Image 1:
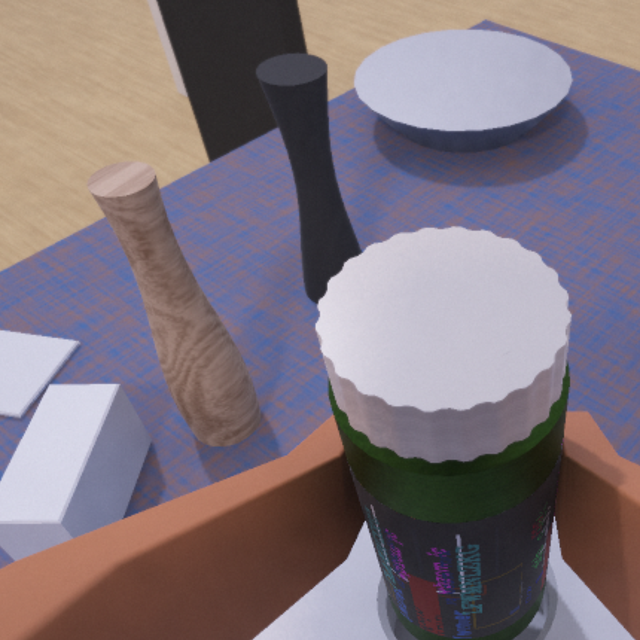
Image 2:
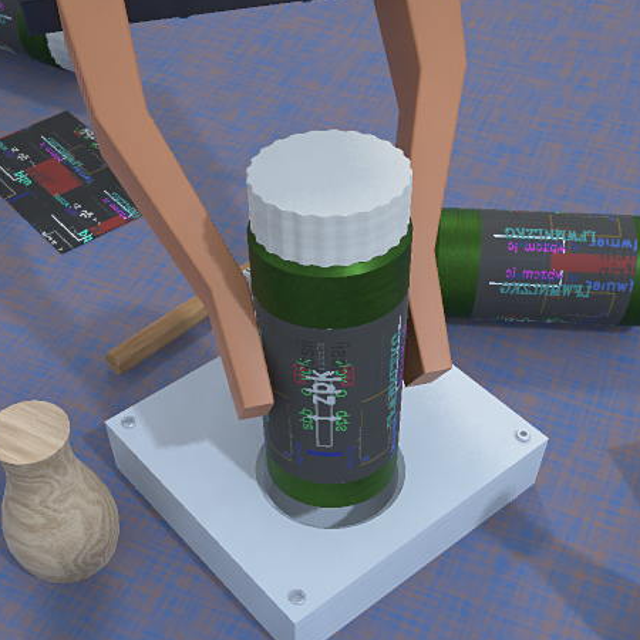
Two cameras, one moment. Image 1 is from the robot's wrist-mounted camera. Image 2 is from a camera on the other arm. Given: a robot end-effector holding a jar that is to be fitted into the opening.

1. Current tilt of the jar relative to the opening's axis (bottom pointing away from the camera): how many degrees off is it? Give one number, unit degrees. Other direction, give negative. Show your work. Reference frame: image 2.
If it were straight, the jar would be seen about 39° from end-on
It's seen about 43° from end-on
Its upper end leans 43 - 39 = 4° further from the camera, so its bottom points nearer to the camera
=> -4

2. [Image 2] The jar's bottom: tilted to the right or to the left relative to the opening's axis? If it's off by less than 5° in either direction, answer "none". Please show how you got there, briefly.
Bottom at (331, 463)
50 mm back along its center line: (330, 325)
If it were straight, that would be at (335, 336)
The difference has a component of 5.4 px to the left
At about 4.01 px/mm, that's 5.4 / 4.01 = 1.3 mm
Its upper end leans asin(1.3 / 50) = 1° that way, so its bottom points to the right
=> none

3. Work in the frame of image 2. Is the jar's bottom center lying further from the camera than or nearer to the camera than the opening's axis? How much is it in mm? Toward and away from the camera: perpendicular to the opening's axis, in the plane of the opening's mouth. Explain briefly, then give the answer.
Image 2: bottom at (331, 463), opening at (330, 467)
Image 1: bottom at (467, 580), opening at (467, 592)
Let g be the gap along the axis, d the offset away from image 2's camera, and s the offset to the right in image 2
s ≈ 0.4 mm
In image 2 it looks 1.3 mm out along the axis: 0.63 g + 0.78 d = 1.3
In image 1 it looks 2.8 mm out along the axis: 0.47 g - 0.81 d + 0.34 s = 2.8
Solving: g = 3.6 mm, d = -1.2 mm
=> 1.2 mm nearer

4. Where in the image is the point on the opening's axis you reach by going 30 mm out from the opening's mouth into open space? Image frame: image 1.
(462, 525)

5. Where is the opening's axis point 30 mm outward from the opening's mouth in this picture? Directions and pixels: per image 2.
(332, 397)

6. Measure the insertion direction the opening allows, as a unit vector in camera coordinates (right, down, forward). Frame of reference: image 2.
[0.01, 0.58, 0.81]

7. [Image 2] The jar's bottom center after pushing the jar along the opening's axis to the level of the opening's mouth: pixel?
(331, 470)

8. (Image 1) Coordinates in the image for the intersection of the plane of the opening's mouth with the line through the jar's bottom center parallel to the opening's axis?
(467, 587)
